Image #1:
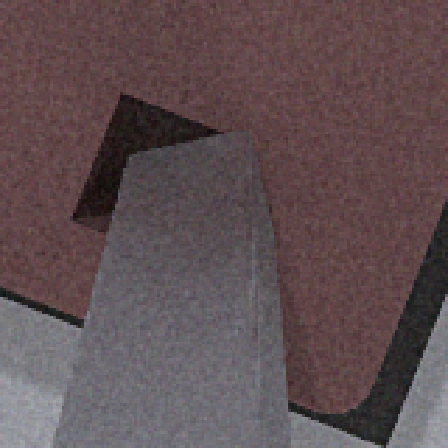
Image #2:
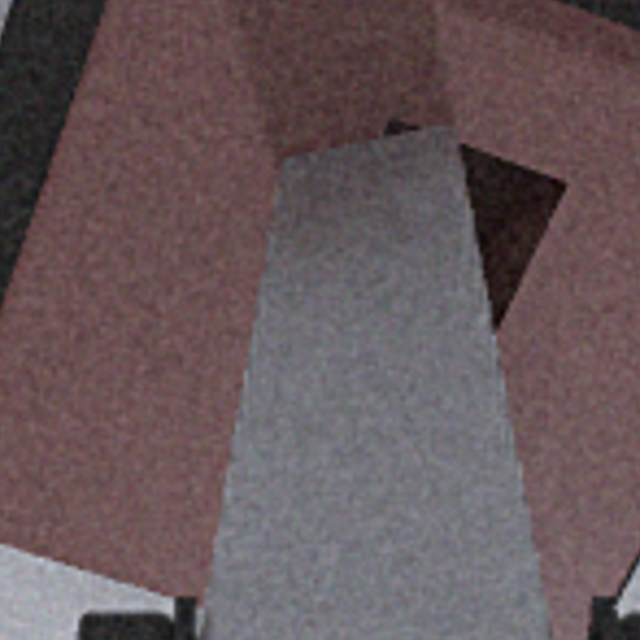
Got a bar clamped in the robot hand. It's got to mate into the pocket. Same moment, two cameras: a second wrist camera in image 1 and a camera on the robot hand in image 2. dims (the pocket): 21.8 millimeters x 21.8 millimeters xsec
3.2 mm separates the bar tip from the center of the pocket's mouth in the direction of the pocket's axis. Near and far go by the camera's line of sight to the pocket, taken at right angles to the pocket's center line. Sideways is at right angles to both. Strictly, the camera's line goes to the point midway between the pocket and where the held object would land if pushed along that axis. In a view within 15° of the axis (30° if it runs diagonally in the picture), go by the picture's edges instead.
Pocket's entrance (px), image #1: (159, 181)
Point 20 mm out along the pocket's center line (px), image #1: (142, 218)
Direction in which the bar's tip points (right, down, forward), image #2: [0.06, -0.37, 0.93]
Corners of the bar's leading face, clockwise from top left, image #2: (276, 159), (454, 122), (487, 292), (314, 326)
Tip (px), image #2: (383, 226)
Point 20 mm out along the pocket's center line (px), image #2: (459, 306)
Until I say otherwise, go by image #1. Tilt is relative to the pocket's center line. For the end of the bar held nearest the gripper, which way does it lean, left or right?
right
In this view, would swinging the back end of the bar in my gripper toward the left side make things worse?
No
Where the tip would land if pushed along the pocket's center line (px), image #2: (381, 216)
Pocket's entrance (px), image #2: (441, 235)
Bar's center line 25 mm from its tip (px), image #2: (385, 295)
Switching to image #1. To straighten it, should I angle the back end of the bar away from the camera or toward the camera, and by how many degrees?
Toward the camera, 4 degrees
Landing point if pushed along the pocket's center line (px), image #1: (203, 197)
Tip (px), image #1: (201, 202)
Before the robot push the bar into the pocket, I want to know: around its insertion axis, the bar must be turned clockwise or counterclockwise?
Clockwise
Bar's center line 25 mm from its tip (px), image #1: (196, 270)
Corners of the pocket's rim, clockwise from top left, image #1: (121, 92), (248, 142), (197, 270), (70, 220)
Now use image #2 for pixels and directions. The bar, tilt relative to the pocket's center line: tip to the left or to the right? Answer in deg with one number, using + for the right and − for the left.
+2
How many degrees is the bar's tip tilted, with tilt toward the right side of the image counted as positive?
2°
